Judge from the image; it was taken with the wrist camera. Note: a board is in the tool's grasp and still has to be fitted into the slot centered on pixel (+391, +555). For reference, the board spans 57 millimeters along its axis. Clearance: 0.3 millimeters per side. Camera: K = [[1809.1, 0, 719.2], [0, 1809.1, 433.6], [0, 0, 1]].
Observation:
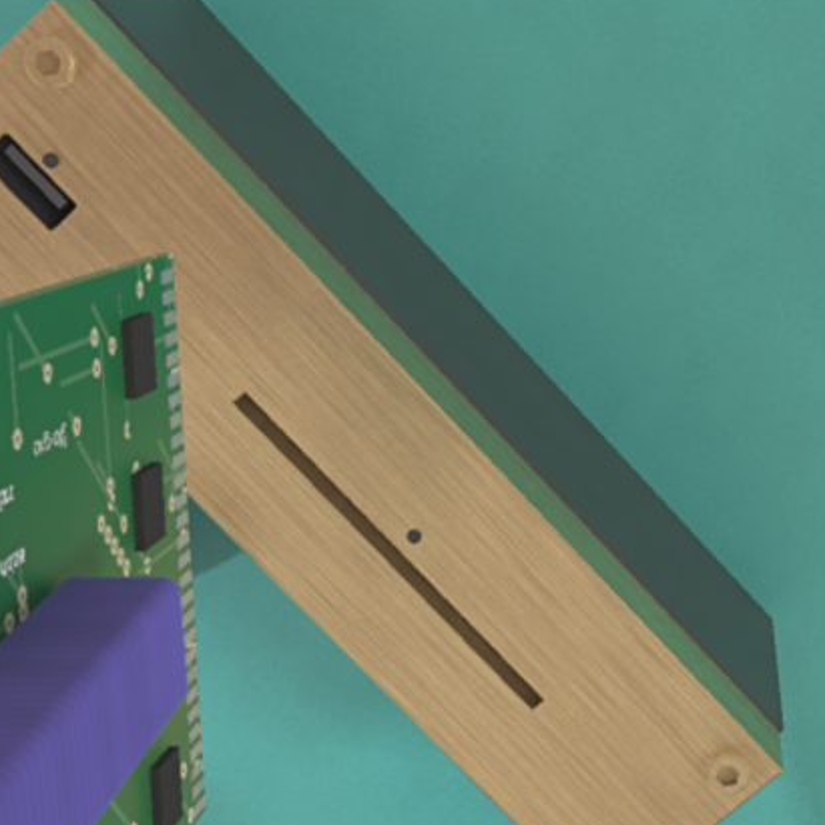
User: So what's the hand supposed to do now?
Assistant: Swing the board's tail end 3.3° down in the image, pivoting on its leading end. Twist it 41.2° counterclockwise, as seen from its tail end. Shift the board 10 mm right and 21 mm down in the image. Then guide it straight in.
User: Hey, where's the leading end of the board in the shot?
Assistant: [182, 539]
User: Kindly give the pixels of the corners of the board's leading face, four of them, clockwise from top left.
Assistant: [157, 261], [174, 261], [205, 801], [190, 800]
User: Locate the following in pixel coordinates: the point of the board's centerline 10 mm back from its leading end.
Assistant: [149, 566]
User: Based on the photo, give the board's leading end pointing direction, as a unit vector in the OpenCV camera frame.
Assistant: [0.02, -0.20, 0.98]
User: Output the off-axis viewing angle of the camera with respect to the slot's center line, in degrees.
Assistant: 20.8
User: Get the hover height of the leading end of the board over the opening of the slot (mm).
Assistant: 58
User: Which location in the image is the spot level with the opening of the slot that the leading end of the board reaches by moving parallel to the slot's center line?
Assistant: [306, 402]
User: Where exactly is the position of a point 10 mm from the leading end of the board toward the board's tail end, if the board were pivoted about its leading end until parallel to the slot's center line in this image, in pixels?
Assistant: [152, 572]
